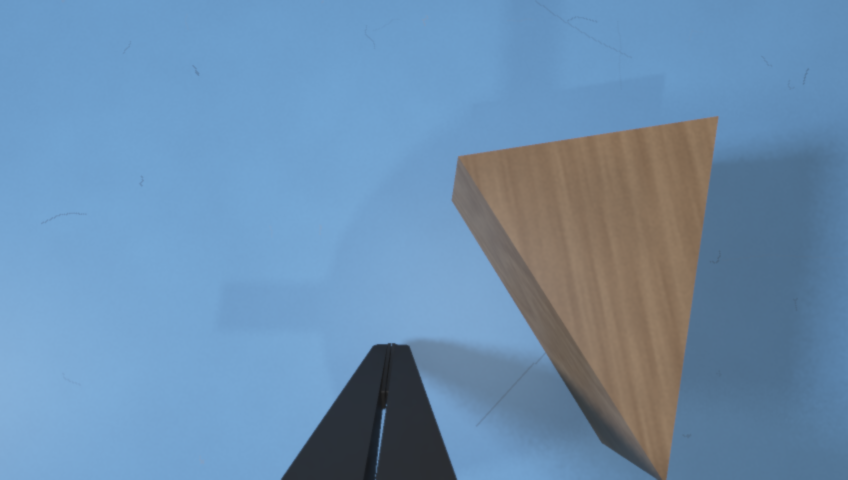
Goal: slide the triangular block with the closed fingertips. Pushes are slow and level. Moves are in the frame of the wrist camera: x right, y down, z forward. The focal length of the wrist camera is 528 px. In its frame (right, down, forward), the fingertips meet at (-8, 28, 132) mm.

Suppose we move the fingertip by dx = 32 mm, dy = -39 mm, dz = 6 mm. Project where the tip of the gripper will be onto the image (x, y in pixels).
(515, 194)

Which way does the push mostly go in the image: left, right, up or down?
up

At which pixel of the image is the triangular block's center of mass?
(585, 256)

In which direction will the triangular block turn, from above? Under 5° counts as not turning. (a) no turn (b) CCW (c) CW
c

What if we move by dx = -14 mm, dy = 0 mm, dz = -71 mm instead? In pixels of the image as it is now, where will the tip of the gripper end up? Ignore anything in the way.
(236, 479)

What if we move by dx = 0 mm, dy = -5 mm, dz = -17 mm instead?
(387, 344)

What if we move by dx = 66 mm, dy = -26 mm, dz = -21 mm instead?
(701, 249)
